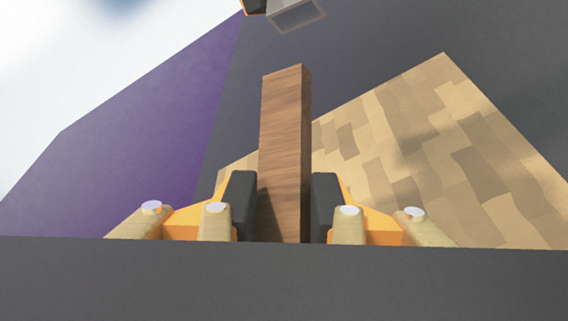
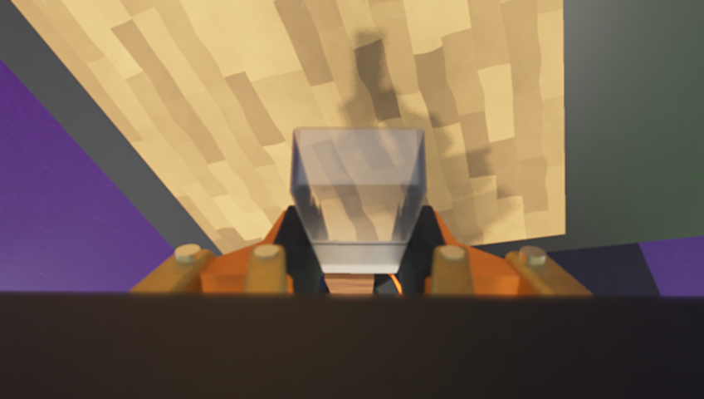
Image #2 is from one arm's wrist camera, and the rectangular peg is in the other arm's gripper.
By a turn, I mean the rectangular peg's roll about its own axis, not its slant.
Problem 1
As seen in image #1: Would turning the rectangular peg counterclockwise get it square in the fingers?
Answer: no
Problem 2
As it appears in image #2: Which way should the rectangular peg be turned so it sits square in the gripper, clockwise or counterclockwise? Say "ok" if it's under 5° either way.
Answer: counterclockwise
